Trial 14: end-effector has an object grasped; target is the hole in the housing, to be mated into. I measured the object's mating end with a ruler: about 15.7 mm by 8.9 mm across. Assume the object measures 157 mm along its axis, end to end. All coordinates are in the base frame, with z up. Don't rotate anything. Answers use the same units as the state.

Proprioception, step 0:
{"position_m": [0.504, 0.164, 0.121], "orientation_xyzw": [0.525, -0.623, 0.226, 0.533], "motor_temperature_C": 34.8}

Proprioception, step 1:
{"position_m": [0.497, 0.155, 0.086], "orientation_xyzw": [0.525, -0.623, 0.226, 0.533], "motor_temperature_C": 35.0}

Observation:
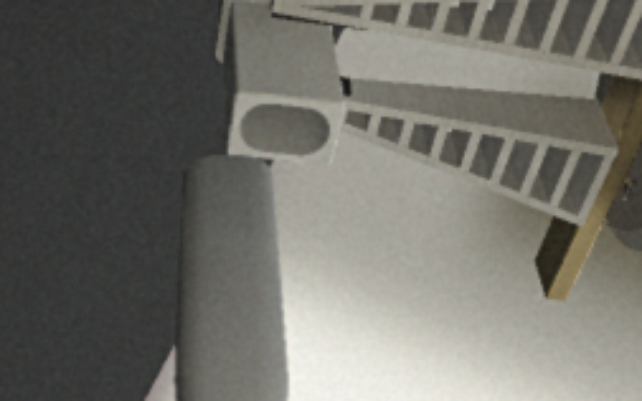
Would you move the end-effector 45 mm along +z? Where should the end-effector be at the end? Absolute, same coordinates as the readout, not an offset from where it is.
[0.497, 0.155, 0.131]

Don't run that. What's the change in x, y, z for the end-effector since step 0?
[-0.007, -0.009, -0.035]
